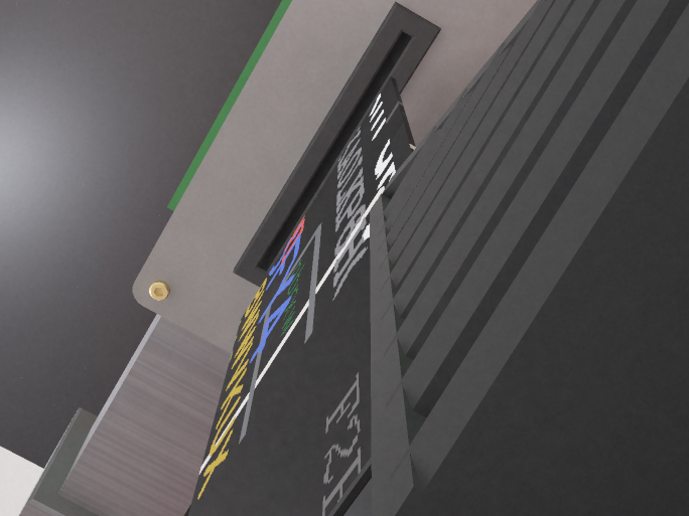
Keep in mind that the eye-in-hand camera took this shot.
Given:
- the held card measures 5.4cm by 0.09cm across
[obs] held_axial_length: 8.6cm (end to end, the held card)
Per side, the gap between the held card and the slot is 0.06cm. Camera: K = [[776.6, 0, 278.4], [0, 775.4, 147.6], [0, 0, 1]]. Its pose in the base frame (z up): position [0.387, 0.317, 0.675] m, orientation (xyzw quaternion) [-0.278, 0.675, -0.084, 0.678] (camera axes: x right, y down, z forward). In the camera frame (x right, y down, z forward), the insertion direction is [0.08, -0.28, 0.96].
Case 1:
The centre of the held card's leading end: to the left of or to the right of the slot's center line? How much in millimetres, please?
left, 2.4 mm
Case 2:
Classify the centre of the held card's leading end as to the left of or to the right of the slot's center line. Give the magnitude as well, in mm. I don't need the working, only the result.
left, 2.4 mm
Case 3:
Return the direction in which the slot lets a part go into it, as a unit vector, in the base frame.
[1.00, -0.02, 0.00]
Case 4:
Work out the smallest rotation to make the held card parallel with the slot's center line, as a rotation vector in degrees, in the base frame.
[0, 0, 0]
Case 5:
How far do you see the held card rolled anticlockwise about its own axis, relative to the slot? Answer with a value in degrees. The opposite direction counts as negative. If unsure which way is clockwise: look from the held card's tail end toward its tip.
+0.2
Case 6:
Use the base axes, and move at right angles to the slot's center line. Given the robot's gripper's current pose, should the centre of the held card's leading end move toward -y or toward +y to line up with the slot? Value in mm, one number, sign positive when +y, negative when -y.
-5.9
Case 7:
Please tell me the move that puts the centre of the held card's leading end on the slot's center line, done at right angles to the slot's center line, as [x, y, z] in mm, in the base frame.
[-0.1, -5.9, 0.1]
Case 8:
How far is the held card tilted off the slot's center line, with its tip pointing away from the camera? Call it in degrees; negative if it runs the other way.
0.0
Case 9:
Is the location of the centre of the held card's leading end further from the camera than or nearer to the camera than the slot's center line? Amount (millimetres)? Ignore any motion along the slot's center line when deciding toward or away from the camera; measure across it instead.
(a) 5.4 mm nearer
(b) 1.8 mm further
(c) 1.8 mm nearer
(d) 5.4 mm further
d
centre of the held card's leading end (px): (313, 205)
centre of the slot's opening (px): (331, 158)
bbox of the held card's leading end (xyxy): [244, 83, 390, 315]
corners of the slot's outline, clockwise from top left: (401, 33), (411, 38), (267, 271), (258, 266)
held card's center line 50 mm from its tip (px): (296, 353)
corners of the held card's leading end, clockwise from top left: (386, 83), (390, 85), (248, 315), (244, 313)
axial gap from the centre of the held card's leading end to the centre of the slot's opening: 12.0 mm
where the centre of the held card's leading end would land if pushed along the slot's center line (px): (316, 183)
